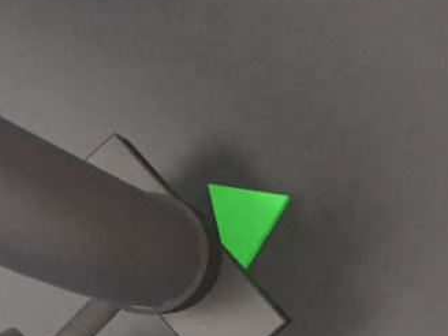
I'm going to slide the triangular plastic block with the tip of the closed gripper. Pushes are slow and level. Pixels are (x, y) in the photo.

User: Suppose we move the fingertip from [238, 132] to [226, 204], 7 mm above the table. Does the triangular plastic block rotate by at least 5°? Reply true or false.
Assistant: true
